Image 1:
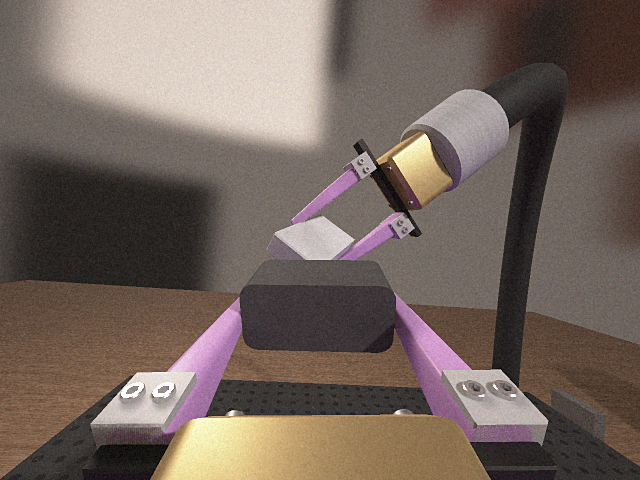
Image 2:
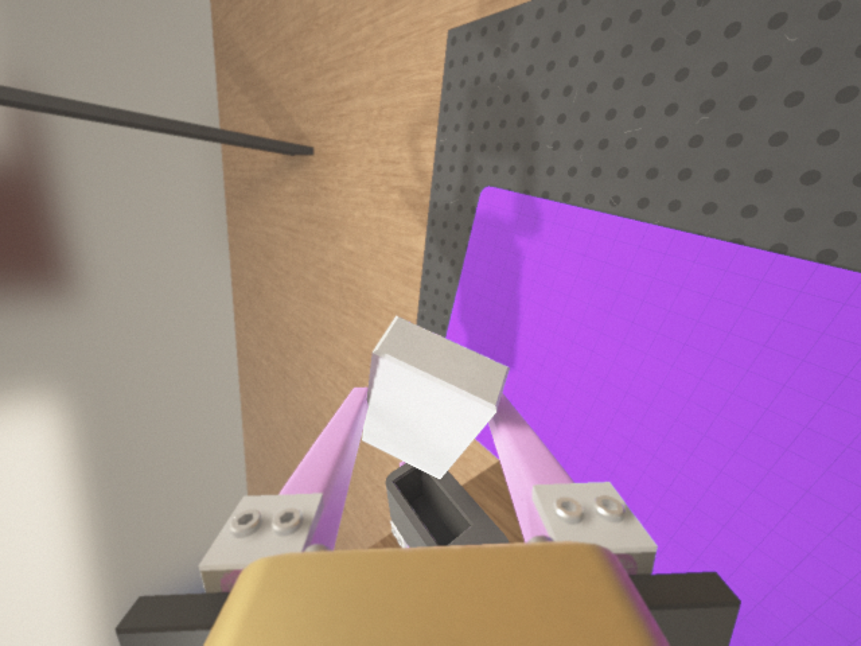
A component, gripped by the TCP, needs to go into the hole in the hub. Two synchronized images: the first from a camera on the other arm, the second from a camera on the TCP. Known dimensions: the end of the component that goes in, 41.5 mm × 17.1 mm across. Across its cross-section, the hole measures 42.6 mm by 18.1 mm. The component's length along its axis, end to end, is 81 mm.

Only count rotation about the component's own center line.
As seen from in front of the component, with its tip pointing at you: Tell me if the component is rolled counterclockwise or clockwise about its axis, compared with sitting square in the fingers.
counterclockwise

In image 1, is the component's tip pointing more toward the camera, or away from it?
toward

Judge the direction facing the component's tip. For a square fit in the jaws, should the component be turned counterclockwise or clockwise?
clockwise

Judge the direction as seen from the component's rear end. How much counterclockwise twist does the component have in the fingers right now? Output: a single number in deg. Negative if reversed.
-25

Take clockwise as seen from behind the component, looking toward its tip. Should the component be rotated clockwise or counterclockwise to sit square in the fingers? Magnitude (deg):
counterclockwise, 25°
